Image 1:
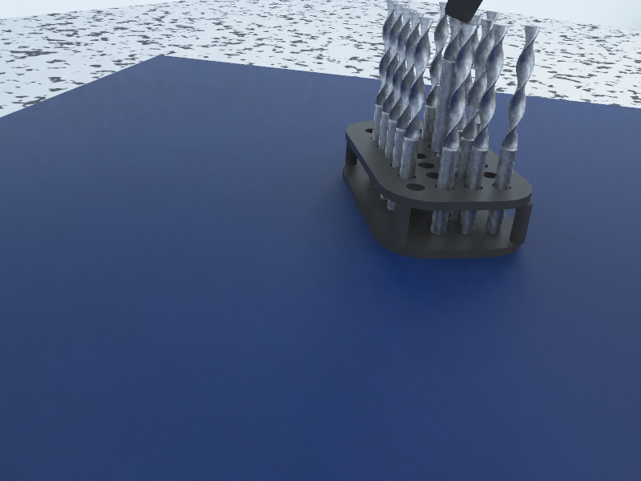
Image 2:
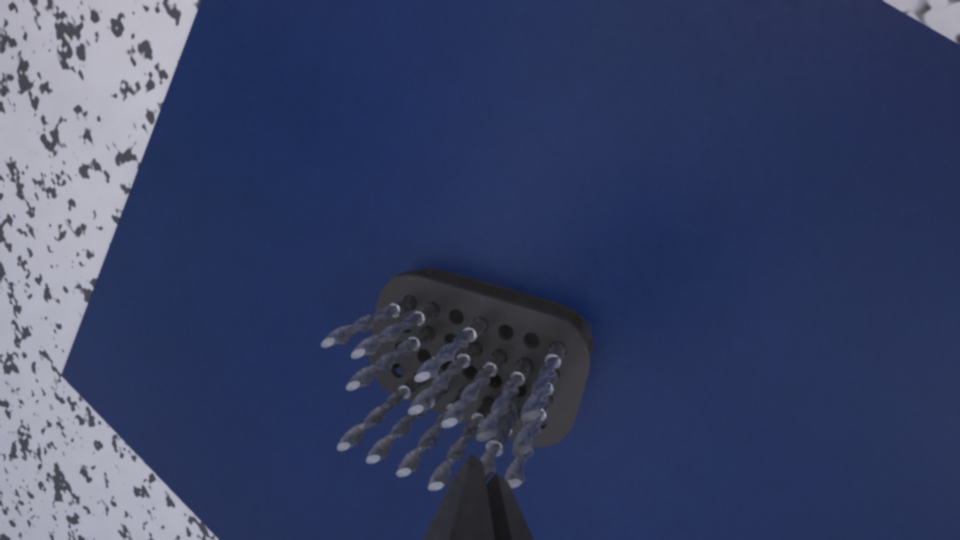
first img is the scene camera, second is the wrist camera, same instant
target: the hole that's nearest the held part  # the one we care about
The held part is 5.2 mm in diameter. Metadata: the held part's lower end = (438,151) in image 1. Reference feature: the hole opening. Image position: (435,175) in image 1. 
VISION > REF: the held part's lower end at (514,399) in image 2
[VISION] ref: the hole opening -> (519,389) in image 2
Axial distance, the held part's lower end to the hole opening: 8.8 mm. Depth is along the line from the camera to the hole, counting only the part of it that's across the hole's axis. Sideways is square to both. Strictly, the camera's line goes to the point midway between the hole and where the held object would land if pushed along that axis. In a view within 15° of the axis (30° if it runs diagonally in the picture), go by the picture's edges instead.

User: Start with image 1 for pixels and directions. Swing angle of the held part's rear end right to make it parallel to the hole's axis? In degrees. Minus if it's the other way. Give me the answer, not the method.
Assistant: 0
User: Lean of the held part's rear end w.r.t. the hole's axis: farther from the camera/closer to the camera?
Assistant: closer
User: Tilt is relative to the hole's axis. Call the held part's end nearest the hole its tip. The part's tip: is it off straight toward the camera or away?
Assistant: Away, by 3°.
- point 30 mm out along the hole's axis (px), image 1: (447,88)
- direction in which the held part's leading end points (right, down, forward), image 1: [-0.04, 0.87, 0.49]
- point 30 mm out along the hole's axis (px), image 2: (497,429)
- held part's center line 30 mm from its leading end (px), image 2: (494,448)
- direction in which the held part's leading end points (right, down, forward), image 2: [0.26, -0.19, 0.95]
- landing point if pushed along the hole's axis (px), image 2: (519,389)
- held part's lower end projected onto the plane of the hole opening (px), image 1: (435,175)
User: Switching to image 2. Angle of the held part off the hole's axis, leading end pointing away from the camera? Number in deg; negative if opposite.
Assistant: -1
